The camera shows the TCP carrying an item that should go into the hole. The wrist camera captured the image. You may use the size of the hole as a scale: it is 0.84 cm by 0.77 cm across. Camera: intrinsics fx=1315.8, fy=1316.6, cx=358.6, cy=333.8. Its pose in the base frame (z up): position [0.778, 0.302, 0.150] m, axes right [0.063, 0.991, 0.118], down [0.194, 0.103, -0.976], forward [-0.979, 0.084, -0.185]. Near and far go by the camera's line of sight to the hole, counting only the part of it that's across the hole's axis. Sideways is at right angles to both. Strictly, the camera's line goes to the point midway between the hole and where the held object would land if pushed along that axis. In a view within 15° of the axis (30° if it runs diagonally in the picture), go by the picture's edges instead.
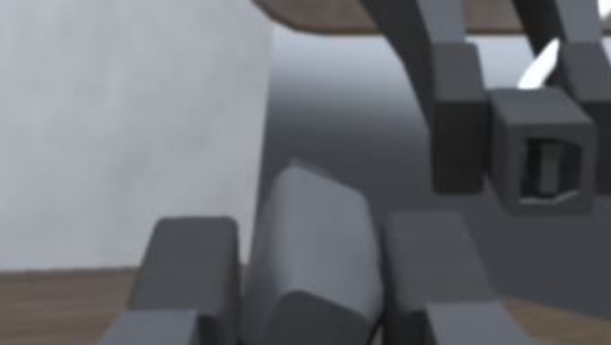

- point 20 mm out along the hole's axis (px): (582, 213)

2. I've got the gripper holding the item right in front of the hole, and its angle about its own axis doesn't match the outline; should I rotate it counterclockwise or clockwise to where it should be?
Rotate it 23.9° counterclockwise.

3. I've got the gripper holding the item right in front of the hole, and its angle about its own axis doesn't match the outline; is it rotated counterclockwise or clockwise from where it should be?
It's rotated 23.9° clockwise from where it should be.

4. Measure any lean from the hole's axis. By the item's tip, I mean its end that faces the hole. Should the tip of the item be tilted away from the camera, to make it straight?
No

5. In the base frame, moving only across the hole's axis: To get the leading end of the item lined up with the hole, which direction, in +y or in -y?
+y
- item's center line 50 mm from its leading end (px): (312, 333)

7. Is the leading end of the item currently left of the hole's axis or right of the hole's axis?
left

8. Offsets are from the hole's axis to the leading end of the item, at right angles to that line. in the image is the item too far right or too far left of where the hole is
too far left
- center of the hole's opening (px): (551, 170)
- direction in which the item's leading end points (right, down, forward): [-0.04, -0.31, 0.95]

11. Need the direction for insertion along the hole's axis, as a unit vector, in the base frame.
[-0.98, 0.00, 0.17]
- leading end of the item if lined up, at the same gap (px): (570, 196)

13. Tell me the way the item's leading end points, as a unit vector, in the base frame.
[-0.99, 0.01, 0.12]
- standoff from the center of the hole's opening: 13 mm

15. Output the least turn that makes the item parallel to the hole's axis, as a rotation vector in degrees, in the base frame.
[0, 3, 0]
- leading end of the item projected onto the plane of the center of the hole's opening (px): (308, 173)
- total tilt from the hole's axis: 3.1°
